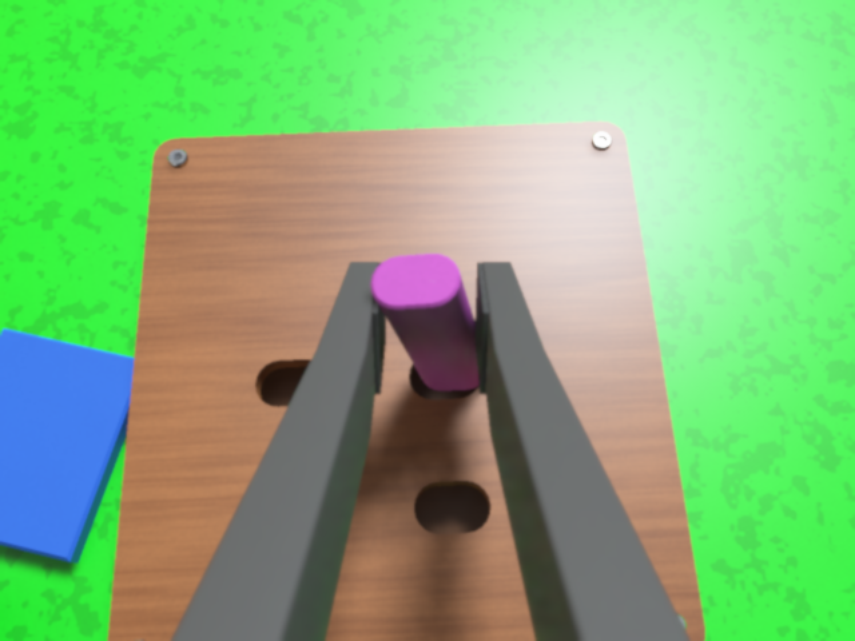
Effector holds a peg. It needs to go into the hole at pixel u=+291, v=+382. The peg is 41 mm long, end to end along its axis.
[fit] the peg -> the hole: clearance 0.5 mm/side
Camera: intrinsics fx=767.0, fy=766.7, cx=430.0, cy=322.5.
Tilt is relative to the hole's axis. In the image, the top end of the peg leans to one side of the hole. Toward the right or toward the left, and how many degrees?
Toward the left, 9°

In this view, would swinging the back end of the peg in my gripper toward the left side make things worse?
Yes

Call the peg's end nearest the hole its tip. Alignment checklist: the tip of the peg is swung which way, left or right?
right

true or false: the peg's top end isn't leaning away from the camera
false

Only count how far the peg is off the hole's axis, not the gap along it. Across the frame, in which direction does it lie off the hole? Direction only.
right

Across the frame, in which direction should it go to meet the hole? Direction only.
left

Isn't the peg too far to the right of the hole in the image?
Yes

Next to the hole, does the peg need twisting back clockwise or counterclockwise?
counterclockwise

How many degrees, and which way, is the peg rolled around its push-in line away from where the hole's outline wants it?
3° clockwise.
